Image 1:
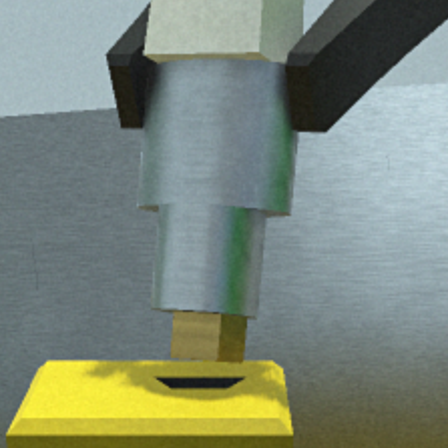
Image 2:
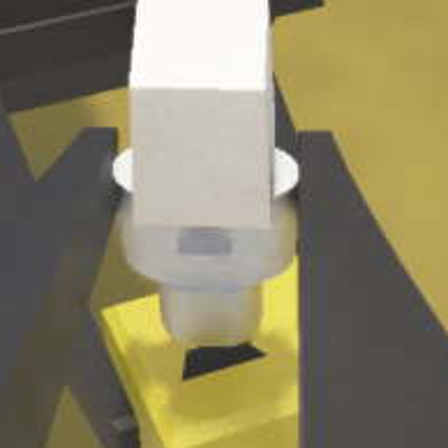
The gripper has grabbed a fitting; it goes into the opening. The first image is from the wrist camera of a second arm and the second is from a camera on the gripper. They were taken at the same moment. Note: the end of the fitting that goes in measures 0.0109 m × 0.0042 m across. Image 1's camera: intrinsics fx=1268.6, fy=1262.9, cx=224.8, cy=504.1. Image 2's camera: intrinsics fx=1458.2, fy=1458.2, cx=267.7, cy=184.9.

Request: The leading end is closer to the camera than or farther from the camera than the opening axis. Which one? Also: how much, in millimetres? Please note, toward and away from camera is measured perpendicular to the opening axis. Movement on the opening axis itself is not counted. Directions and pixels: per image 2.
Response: Farther, 2 mm
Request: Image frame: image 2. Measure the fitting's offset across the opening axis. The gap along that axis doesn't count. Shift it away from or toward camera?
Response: Toward
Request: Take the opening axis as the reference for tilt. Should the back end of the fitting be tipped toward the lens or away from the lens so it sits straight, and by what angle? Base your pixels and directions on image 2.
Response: Away from the lens, 17°
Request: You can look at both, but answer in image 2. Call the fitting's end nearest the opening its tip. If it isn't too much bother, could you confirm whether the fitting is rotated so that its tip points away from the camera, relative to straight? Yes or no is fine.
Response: Yes
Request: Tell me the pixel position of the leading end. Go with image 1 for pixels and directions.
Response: [199, 360]
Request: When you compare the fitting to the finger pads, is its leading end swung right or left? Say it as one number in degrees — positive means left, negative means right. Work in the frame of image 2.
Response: 1
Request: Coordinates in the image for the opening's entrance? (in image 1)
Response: [199, 382]
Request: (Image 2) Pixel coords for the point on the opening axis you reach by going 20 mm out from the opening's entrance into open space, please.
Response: [212, 246]
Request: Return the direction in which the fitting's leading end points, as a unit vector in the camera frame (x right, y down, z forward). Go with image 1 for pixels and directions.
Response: [-0.09, 0.99, 0.10]
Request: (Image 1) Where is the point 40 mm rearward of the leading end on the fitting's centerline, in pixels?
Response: [225, 53]
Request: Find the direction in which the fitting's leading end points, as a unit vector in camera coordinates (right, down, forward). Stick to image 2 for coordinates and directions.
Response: [-0.01, 0.57, 0.82]
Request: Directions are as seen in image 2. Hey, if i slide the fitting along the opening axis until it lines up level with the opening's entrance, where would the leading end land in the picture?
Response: [213, 348]
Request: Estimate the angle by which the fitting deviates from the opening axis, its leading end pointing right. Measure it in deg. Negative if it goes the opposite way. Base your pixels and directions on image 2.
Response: 0
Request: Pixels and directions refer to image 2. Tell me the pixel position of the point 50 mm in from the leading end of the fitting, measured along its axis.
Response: [203, 107]
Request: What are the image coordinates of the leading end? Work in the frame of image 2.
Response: [212, 328]
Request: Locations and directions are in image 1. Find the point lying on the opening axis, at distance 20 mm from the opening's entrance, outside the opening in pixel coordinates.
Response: [198, 235]
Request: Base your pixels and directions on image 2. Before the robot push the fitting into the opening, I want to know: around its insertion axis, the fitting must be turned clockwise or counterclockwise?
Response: Counterclockwise
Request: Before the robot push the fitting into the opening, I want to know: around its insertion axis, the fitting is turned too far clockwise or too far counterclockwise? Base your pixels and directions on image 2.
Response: Too far clockwise
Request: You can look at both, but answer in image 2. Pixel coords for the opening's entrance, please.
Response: [218, 355]
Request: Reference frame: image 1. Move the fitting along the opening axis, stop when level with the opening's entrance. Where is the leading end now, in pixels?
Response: [200, 386]
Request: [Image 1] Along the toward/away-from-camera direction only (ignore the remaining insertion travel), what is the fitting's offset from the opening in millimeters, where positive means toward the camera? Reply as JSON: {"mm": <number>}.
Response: {"mm": 2}
